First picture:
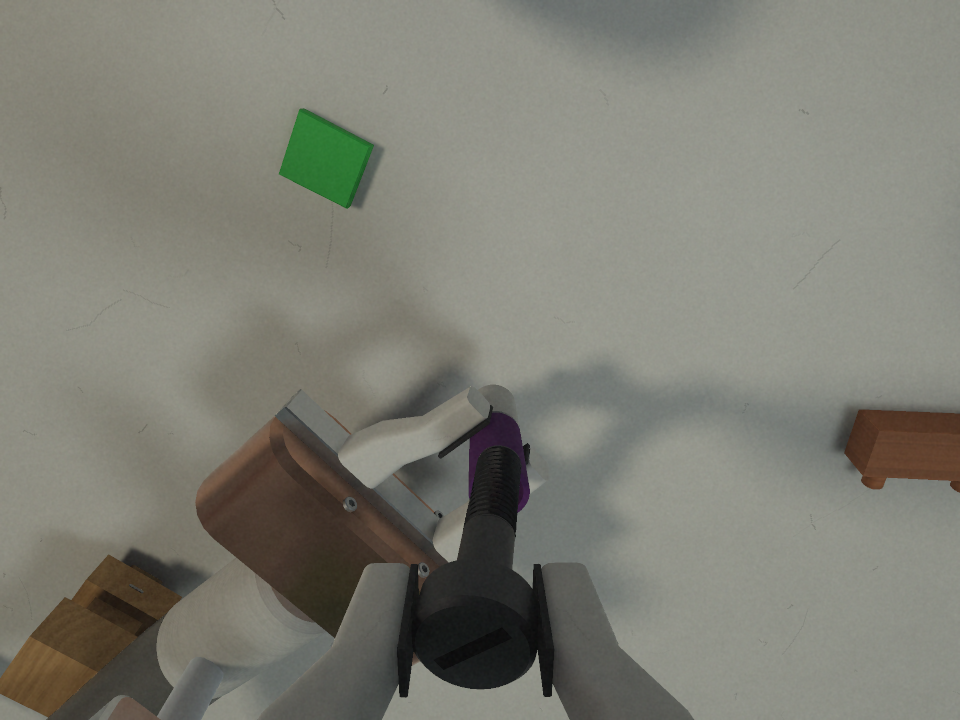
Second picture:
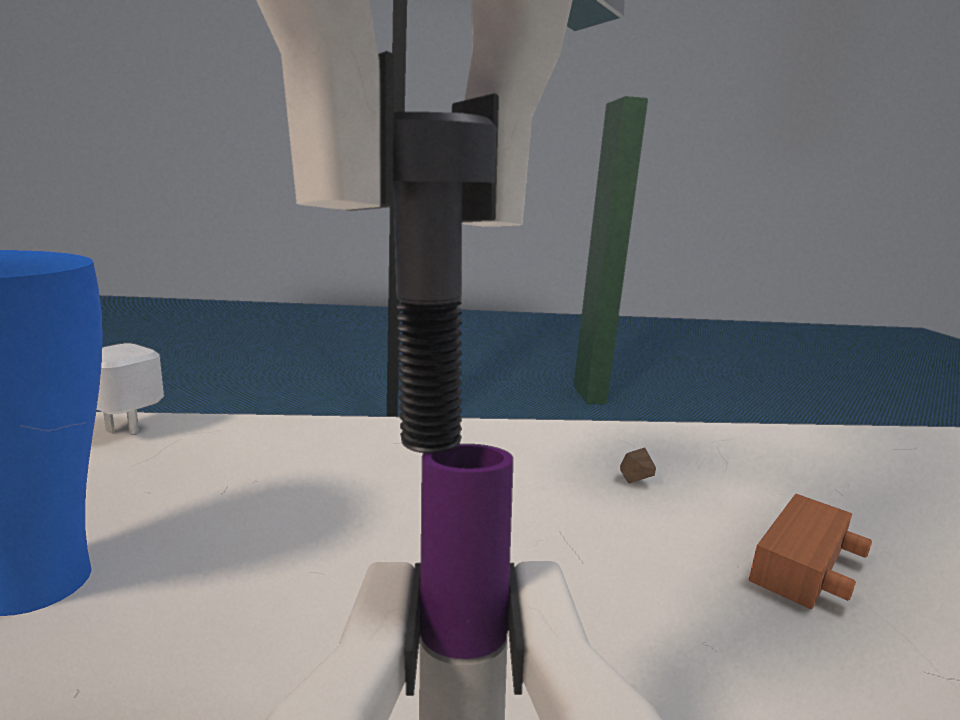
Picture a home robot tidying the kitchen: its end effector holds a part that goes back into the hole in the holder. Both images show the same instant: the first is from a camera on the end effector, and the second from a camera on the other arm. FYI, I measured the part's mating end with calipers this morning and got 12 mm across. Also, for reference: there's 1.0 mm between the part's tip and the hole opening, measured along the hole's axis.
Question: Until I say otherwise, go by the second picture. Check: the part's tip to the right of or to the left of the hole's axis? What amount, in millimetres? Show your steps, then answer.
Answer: Tip at (431, 441), hole at (467, 456)
Gap along the axis ≈ 1.0 mm
Pushed straight in, it lands at (431, 445)
Its miss has a component of 36.6 px to the left
Scale that way ≈ 5.32 px/mm
Offset = 36.6 / 5.32 = 6.9 mm
=> Left, 6.9 mm

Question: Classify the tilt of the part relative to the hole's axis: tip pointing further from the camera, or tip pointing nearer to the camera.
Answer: Further

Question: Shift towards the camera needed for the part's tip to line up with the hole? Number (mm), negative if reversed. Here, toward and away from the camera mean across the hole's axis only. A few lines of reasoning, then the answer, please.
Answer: The second picture: tip at (431, 441), hole at (467, 456)
The first picture: tip at (499, 463), hole at (499, 492)
Let g be the gap along the axis, d the offset away from the second picture's camera, and s the offset to the right in the second picture
s ≈ -6.9 mm
In the second picture it looks 2.8 mm out along the axis: 0.95 g + 0.31 d + 0.01 s = 2.8
In the first picture it looks 0.7 mm across the axis (right is positive): 0.77 d + 0.63 s = 0.7
Solving: g = 0.9 mm, d = 6.6 mm
=> 6.6

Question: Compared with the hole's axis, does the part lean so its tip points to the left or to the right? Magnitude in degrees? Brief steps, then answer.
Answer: Tip at (431, 441)
50 mm back along its center line: (427, 168)
If it were straight, that would be at (434, 172)
The difference has a component of 5.5 px to the left
At about 5.77 px/mm, that's 5.5 / 5.77 = 1.0 mm
Its rear end leans asin(1.0 / 50) = 1° that way, so its tip points to the right
=> Right, 1 deg
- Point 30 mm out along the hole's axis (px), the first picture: (504, 564)
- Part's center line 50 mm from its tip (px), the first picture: (477, 614)
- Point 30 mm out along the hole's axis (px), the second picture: (471, 291)
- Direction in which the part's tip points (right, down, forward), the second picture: [-0.01, 0.96, 0.29]
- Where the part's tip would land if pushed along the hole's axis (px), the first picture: (499, 461)
